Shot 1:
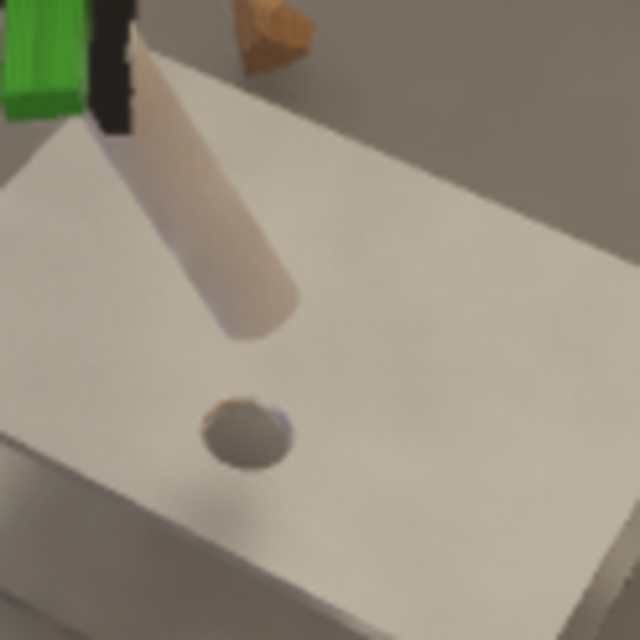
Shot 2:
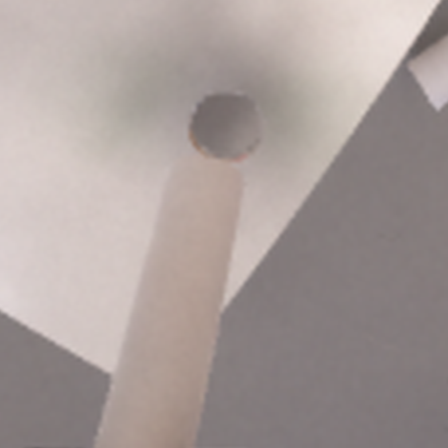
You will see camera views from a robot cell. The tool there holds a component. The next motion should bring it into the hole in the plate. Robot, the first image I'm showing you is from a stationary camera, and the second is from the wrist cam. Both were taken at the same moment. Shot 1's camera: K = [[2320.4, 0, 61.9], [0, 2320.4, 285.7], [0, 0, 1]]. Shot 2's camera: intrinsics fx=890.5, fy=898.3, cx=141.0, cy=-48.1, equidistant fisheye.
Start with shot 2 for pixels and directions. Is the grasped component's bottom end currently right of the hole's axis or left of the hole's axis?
left
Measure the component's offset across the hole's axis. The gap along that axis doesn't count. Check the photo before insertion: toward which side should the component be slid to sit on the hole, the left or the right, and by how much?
The right, 3.2 mm
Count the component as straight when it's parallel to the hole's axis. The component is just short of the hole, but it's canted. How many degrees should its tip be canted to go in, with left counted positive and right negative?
+5°
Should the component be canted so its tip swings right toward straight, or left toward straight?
Left
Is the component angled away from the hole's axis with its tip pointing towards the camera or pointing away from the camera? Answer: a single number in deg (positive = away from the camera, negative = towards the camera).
-32
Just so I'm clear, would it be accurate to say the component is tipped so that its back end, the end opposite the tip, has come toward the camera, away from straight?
No
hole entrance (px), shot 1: [247, 433]
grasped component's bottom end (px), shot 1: [260, 309]
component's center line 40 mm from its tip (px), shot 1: [149, 138]
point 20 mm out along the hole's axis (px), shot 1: [258, 359]
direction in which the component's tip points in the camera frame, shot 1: [0.49, 0.68, 0.54]
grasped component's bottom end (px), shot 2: [205, 180]
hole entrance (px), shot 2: [226, 127]
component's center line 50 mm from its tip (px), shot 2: [147, 434]
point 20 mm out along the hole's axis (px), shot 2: [224, 160]
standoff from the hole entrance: 29.3 mm
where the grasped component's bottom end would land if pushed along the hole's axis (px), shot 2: [211, 128]
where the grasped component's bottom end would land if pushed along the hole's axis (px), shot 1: [245, 419]
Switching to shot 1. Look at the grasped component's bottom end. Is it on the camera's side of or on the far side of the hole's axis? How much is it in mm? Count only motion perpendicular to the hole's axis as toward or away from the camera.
far side, 3.1 mm
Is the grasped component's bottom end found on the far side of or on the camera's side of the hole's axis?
far side
